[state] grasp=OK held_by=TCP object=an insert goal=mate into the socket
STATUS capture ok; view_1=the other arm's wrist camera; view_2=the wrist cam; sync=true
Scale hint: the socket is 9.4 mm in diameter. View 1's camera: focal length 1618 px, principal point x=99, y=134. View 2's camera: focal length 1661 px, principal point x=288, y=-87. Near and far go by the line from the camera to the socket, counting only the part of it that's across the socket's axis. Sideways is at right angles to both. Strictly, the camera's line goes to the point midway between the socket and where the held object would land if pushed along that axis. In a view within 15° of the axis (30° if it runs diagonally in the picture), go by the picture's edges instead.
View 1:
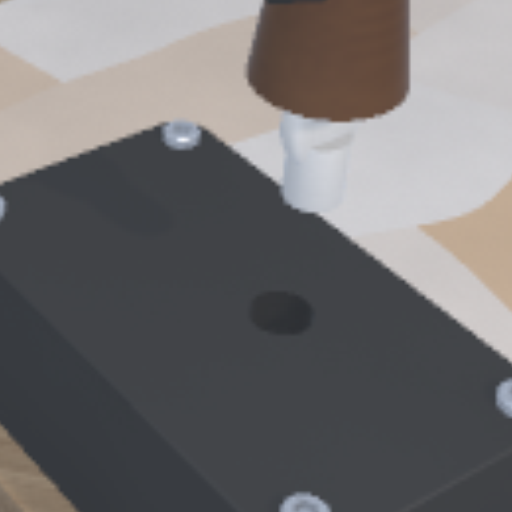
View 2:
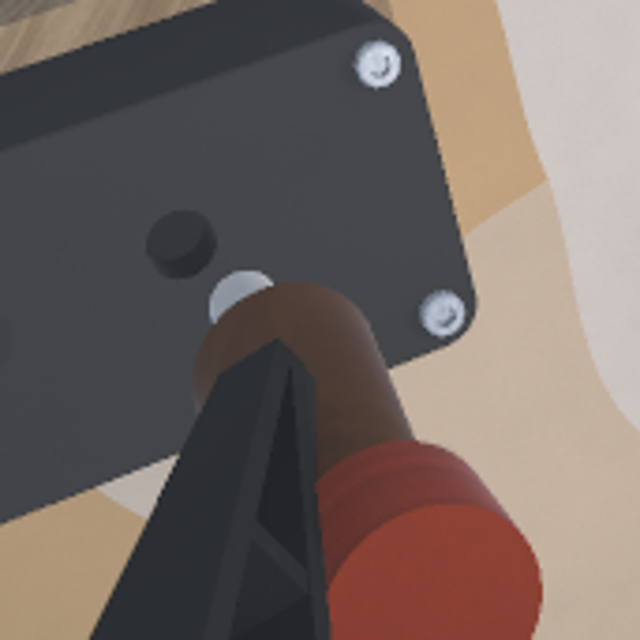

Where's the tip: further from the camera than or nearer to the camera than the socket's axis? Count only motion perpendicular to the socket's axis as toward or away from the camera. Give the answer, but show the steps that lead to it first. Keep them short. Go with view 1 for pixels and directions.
View 1: tip at x=312, y=195, socket at x=281, y=312
View 2: tip at x=242, y=302, socket at x=181, y=244
Let g be the gap along the axis, d the offset away from view 1's camera, and s the offset to the right in view 1
s ≈ 2.3 mm
In view 1 it looks 15.6 mm out along the axis: 0.77 g + 0.64 d = 15.6
In view 2 it looks 9.3 mm out along the axis: 0.42 g - 0.76 d - 0.5 s = 9.3
Solving: g = 21.7 mm, d = -1.8 mm
So: nearer
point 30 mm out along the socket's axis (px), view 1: x=302, y=133
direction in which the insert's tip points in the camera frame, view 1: [-0.03, 0.83, 0.56]
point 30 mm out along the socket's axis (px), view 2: x=239, y=345
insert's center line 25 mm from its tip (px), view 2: x=304, y=403
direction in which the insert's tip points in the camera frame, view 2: [-0.27, -0.18, 0.94]
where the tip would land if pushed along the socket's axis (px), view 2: x=200, y=234
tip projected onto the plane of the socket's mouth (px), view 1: x=296, y=322
